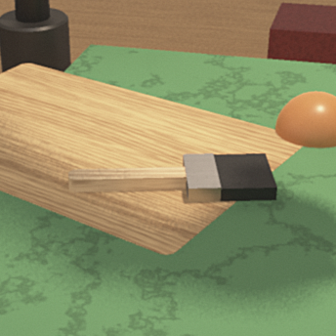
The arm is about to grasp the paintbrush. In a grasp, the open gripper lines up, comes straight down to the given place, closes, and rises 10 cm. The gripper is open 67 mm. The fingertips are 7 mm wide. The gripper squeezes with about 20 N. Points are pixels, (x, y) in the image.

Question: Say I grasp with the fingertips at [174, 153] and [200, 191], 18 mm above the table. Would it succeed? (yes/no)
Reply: no
